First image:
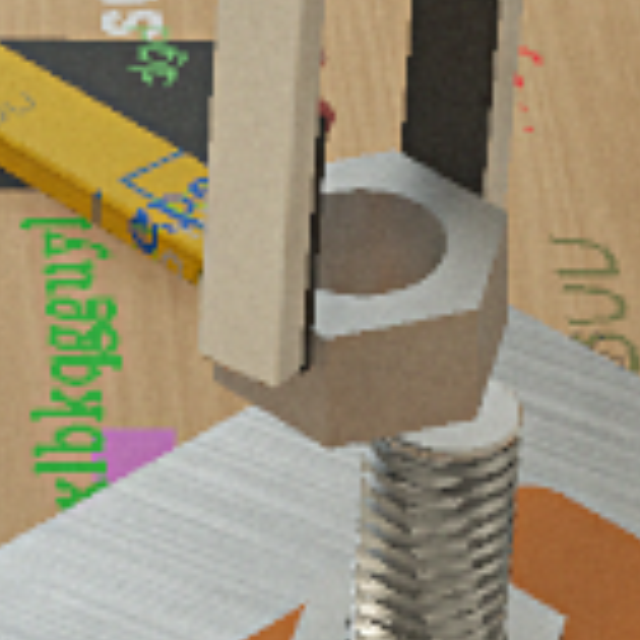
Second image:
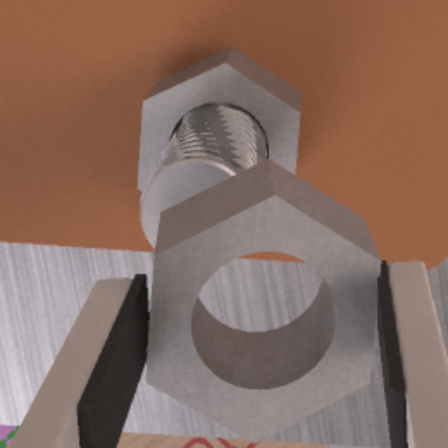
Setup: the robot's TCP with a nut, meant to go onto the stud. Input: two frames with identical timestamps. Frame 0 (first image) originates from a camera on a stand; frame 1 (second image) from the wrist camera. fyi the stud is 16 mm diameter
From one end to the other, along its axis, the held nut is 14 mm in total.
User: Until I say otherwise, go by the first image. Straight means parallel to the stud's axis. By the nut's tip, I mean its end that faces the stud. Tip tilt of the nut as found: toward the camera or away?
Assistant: As found, the tip is tilted 5° away from the camera.

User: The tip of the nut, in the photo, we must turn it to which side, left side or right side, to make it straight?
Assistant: left

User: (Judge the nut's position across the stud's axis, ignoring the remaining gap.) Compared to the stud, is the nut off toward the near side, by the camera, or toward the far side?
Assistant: Toward the near side, 5.1 mm.

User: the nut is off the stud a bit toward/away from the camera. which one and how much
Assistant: toward, 5.1 mm

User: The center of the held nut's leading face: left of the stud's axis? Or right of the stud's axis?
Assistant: left

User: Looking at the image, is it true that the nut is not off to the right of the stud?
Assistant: Yes

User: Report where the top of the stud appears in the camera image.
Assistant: (445, 406)

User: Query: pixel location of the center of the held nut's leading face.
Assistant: (361, 353)

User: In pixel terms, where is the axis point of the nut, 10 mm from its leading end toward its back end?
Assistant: (361, 271)

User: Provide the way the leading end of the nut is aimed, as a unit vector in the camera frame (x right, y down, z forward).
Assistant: [0.01, 0.86, 0.52]

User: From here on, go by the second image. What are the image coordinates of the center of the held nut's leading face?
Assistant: (259, 270)

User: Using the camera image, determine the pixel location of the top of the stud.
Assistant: (196, 214)

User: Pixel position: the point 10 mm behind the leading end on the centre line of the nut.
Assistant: (263, 306)

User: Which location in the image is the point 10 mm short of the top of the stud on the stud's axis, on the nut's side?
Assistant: (186, 244)

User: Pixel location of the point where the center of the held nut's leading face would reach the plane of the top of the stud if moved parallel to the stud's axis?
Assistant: (263, 242)

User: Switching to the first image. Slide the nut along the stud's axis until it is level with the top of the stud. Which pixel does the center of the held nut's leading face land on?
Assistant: (356, 429)

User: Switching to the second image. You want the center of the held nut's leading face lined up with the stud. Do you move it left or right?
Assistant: left

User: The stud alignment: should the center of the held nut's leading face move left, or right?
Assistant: left
